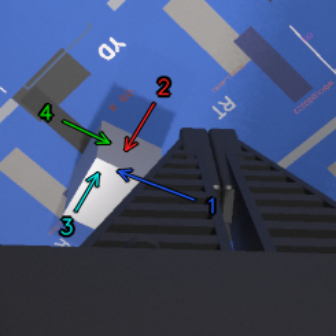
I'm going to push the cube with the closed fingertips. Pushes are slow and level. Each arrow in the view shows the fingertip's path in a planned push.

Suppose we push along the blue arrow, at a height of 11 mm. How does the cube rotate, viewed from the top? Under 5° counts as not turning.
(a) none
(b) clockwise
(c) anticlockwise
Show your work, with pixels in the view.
The push goes from [194, 199] to [119, 171].
In the view, it goes mostly left.
The center of mass is at [115, 179]. Projected to the push's height, it's at [115, 169].
The push's line passes through the center of mass.
Pushing left, through the center of mass, slides it with almost no turn.
Answer: a
